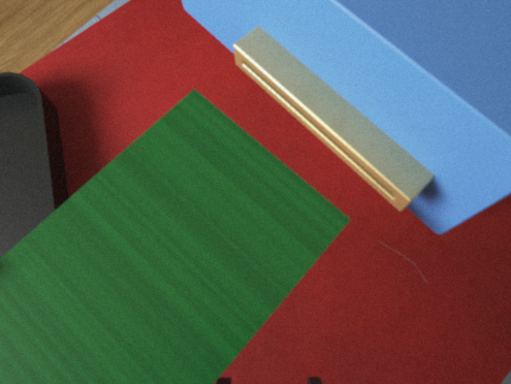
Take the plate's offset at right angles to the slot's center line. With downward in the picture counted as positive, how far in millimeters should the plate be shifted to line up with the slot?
+3.8 mm

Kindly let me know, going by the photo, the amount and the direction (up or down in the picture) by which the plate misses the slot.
Up, 3.8 mm

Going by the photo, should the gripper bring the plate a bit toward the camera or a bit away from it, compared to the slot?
A bit toward the camera, 3.2 mm.

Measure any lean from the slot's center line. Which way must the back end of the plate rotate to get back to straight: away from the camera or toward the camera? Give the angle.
Away from the camera, 2°

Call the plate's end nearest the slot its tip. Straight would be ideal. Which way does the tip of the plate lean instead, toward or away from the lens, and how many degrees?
Away from the lens, 2°

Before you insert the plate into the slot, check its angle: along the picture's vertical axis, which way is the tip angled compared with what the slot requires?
Up
